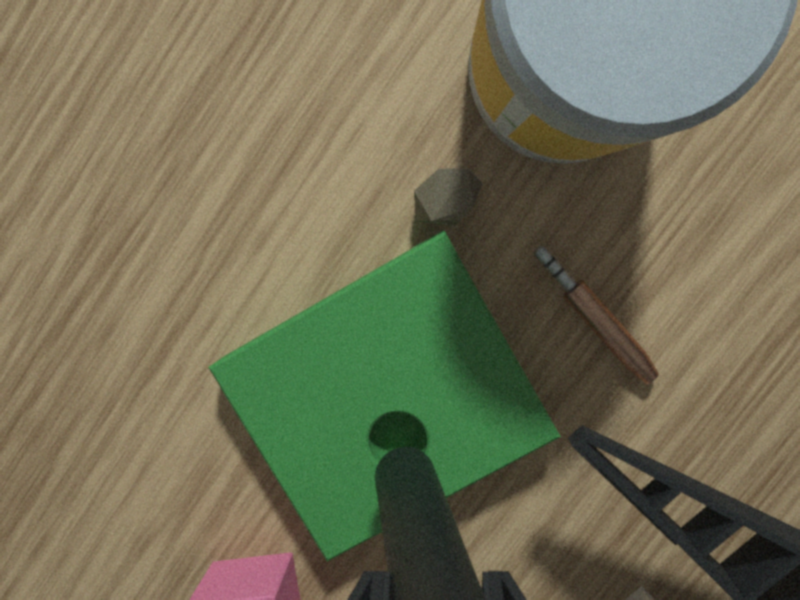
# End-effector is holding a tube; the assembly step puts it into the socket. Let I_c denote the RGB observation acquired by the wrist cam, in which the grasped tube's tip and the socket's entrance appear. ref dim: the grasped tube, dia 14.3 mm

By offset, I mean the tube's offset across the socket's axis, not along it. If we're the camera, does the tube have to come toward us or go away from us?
toward us
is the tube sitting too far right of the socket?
yes
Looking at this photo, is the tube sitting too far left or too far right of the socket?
It's sitting too far right.
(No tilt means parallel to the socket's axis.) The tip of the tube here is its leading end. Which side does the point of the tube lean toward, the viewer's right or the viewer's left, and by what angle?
The viewer's left, 7°
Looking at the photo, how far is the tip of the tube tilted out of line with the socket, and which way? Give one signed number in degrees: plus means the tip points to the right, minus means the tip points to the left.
-7°
